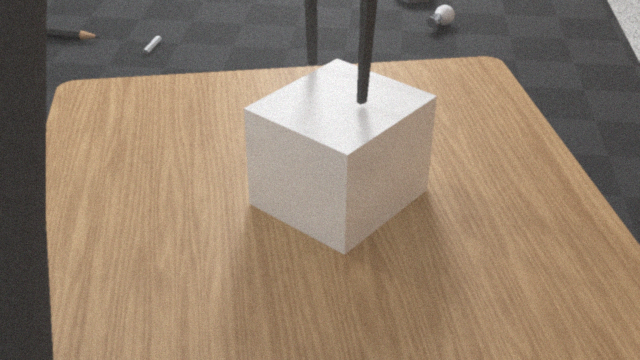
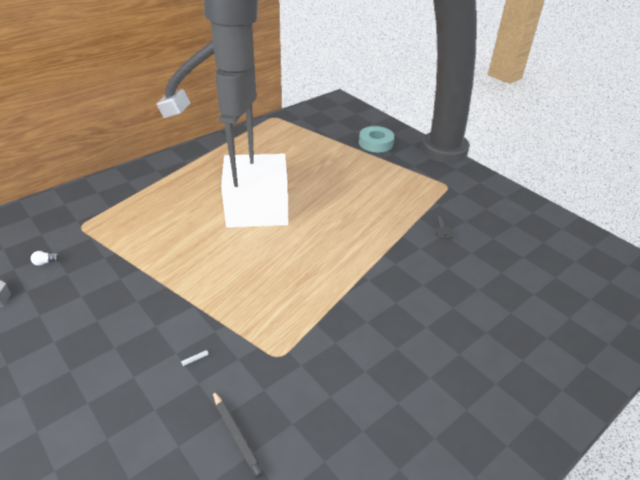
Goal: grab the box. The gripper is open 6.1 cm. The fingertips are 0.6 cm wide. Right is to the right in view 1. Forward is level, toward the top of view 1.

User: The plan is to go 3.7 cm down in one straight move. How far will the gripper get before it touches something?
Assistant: About 0.3 cm
